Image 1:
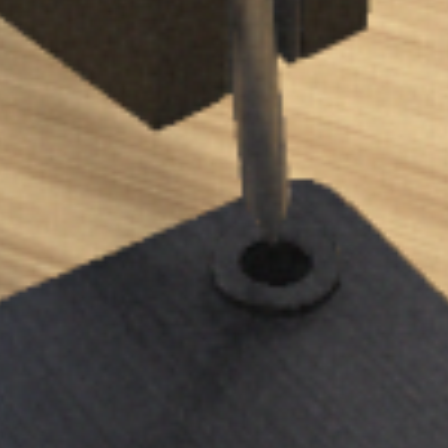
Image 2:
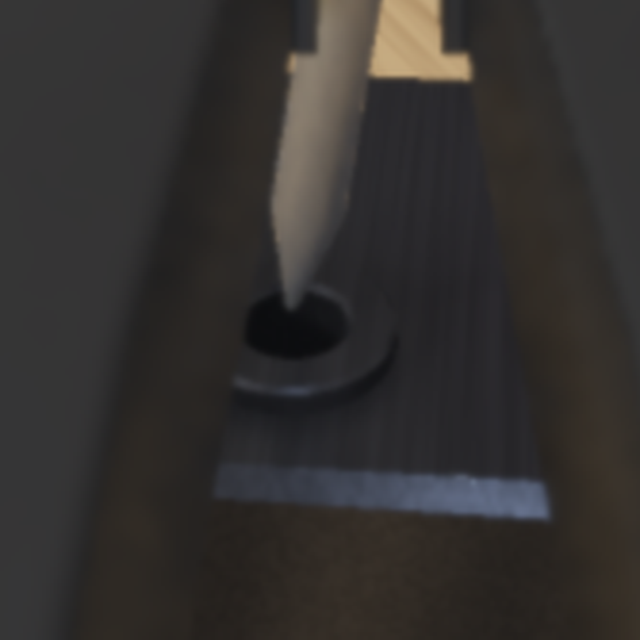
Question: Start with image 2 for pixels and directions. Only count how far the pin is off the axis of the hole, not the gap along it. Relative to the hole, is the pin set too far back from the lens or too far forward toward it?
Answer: Too far forward toward the lens, 1.1 mm.
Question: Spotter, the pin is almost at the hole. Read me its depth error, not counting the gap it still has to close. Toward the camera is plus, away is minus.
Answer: +1.1 mm
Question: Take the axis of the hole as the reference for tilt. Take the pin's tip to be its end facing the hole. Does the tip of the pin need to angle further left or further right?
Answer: Further right
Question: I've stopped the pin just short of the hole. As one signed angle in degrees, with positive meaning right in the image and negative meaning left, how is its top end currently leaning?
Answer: 9°
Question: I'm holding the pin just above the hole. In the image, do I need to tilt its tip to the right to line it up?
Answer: Yes
